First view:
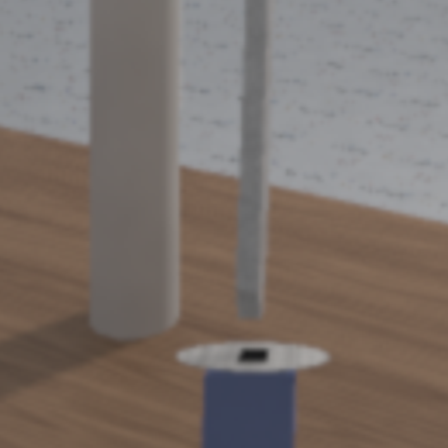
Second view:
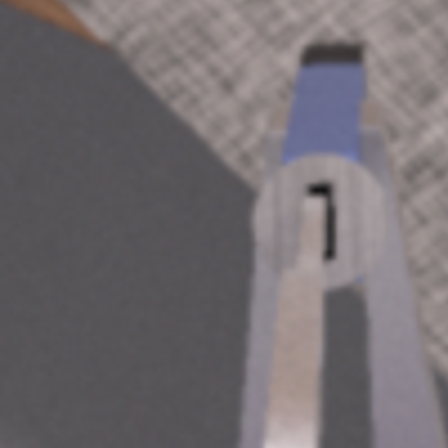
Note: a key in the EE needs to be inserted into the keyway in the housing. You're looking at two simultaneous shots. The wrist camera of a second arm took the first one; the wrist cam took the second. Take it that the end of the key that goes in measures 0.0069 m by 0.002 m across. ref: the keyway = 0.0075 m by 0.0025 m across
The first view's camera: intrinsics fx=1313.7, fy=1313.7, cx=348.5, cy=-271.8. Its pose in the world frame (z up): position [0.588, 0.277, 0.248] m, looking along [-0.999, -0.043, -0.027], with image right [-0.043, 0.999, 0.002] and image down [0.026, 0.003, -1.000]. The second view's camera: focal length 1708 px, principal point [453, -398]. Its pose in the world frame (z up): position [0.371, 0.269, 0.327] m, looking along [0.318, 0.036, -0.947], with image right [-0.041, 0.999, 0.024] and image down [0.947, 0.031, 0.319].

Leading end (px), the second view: [314, 206]
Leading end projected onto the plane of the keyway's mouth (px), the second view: [316, 195]
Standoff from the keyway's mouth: 2.8 mm
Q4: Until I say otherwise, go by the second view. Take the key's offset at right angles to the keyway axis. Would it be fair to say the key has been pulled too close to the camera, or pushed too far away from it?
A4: pulled
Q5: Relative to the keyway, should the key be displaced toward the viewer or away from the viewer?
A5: Away from the viewer
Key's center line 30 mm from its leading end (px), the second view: [300, 403]
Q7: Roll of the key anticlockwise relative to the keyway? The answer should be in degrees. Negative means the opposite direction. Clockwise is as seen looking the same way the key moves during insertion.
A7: -4
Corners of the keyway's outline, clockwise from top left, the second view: [307, 182], [333, 181], [336, 260], [309, 261]
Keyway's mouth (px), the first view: [253, 356]
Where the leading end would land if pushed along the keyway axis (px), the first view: [249, 351]
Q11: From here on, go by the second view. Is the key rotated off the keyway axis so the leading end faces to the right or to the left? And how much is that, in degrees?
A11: Left, 1°
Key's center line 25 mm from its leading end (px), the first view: [260, 22]
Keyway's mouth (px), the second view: [321, 221]
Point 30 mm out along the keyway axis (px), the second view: [305, 367]
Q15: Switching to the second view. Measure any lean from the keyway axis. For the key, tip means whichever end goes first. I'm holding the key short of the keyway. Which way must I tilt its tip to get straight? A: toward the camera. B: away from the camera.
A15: B
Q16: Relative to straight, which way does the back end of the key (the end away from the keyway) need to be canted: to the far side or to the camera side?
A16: Camera side
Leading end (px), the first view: [250, 315]
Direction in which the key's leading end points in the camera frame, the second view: [-0.04, -0.15, 0.99]
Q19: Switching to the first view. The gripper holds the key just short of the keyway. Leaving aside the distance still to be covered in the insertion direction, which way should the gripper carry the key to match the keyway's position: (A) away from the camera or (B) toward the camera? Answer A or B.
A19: B
